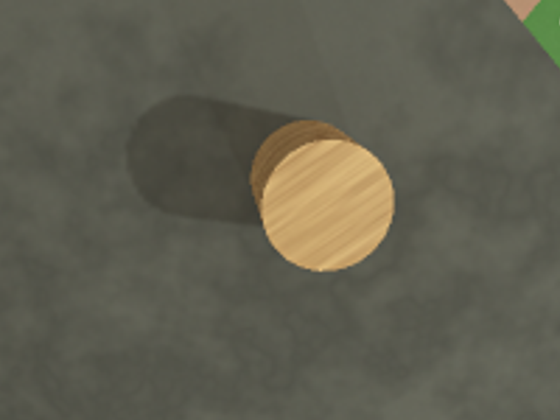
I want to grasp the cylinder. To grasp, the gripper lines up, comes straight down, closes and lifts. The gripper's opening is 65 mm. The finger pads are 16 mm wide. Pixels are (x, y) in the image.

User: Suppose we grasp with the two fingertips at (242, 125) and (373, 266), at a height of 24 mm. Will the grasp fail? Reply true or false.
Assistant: false
